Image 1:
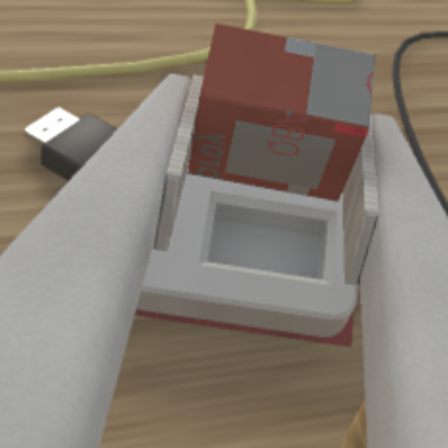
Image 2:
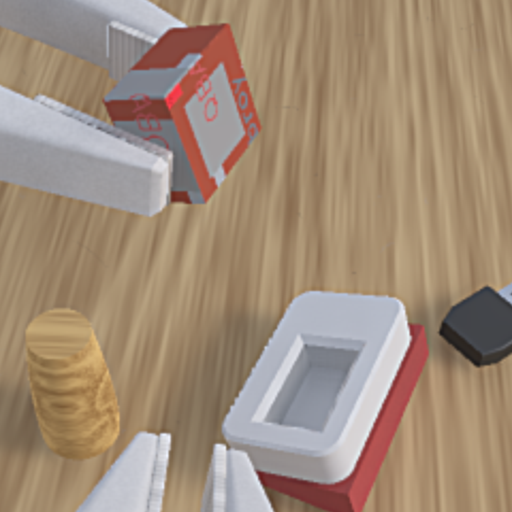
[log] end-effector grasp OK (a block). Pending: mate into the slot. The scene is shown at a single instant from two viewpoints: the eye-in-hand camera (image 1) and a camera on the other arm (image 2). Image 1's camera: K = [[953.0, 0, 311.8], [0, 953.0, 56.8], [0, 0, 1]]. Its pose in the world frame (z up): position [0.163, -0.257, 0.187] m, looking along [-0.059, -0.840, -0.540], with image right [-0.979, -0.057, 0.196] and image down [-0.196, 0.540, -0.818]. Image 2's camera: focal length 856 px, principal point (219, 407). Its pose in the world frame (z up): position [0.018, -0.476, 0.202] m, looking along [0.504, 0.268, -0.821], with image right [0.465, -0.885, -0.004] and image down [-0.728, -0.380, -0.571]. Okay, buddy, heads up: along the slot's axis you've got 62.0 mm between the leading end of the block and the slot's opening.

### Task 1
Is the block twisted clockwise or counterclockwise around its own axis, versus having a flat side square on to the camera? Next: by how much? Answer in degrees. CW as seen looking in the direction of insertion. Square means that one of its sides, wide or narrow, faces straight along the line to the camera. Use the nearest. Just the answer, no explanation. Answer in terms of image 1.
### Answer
counterclockwise, 6°
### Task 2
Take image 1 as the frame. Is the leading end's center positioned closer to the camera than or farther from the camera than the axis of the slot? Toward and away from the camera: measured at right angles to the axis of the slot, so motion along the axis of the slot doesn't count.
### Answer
closer
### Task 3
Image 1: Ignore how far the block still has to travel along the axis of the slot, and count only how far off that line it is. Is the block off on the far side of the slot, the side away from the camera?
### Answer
No
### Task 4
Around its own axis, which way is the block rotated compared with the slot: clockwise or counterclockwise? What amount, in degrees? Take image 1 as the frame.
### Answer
clockwise, 1°
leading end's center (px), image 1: (268, 152)
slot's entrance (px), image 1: (270, 237)
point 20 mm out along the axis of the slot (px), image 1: (282, 199)
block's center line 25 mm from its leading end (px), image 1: (289, 77)
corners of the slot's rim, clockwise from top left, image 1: (217, 198), (329, 216), (324, 276), (207, 258)
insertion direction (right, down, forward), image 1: [-0.18, 0.59, 0.79]
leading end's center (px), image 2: (205, 165)
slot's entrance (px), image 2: (309, 380)
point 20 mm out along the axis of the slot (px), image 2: (291, 326)
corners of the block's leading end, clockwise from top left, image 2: (205, 130), (262, 130), (206, 205), (147, 202)
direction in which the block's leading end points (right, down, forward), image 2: [0.30, 0.65, 0.69]
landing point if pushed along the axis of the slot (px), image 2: (275, 353)
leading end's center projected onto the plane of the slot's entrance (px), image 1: (231, 284)
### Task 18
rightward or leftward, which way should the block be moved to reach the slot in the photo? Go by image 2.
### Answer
rightward
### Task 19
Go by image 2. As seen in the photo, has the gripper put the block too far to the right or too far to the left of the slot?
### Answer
It has put it too far to the left.
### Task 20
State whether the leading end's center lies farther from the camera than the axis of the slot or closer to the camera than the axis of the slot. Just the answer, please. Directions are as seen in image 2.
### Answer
farther
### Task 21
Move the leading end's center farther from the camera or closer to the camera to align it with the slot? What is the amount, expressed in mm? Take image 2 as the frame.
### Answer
closer, 15 mm
